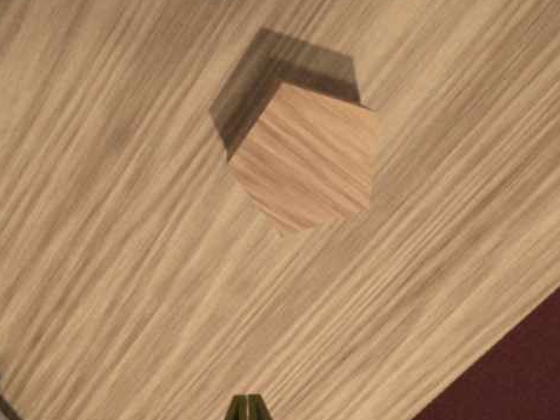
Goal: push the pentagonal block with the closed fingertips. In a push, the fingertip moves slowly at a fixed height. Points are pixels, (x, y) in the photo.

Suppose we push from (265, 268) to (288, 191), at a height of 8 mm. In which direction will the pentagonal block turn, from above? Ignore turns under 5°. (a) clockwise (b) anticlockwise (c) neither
c
